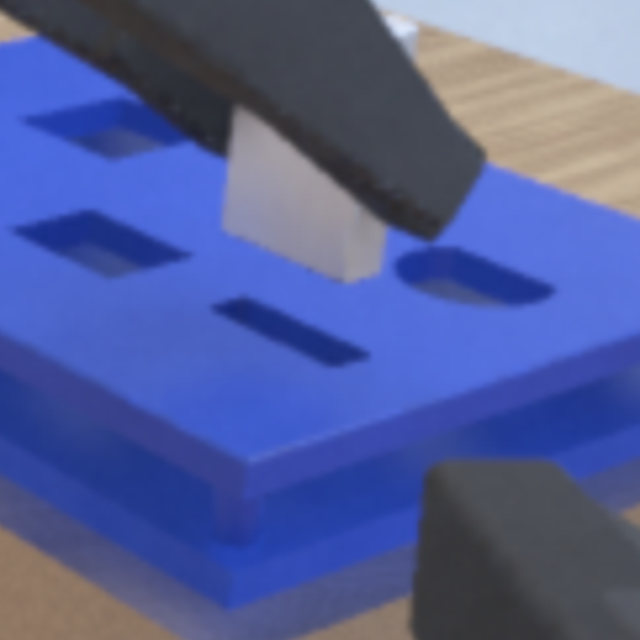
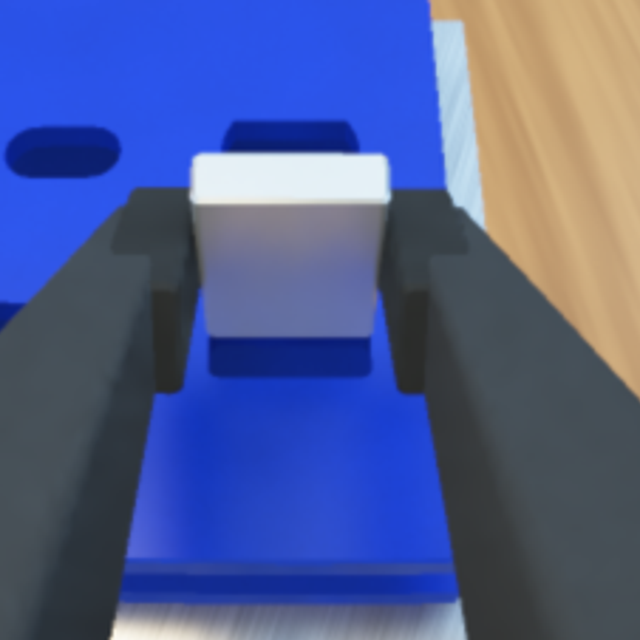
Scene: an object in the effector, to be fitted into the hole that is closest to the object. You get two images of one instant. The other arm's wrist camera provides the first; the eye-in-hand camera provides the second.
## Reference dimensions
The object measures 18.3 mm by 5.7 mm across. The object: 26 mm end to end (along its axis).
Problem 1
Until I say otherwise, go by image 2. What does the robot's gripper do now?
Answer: It's lined up and straight, so guide it straight in.

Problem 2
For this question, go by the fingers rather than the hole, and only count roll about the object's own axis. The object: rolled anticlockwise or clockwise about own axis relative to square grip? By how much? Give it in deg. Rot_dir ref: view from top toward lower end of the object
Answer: 0°
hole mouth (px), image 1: (288, 331)
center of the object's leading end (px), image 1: (298, 253)
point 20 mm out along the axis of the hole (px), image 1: (312, 149)
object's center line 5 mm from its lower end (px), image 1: (304, 207)
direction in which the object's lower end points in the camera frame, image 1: [-0.03, 0.87, 0.49]
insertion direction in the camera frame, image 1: [-0.03, 0.87, 0.49]
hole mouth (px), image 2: (289, 353)
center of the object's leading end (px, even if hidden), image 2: (289, 315)
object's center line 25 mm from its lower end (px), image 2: (290, 182)
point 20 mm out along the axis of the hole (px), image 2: (290, 261)
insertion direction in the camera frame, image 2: [-0.01, 0.55, 0.84]
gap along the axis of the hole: 8.8 mm
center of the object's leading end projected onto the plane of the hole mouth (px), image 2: (289, 353)
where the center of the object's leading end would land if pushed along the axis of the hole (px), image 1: (288, 331)
